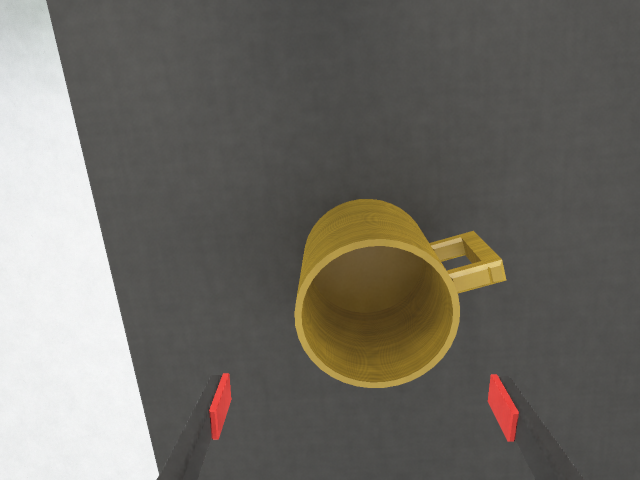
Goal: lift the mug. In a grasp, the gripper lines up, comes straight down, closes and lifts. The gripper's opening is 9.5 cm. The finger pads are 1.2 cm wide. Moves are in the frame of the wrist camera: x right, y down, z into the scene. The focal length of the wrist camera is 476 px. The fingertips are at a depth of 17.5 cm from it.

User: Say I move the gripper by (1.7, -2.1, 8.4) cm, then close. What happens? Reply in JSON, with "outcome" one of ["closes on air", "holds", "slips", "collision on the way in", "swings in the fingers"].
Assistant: {"outcome": "holds"}

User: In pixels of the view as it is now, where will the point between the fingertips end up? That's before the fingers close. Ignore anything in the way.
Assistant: (376, 301)

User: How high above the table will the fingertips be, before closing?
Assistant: 6.3 cm
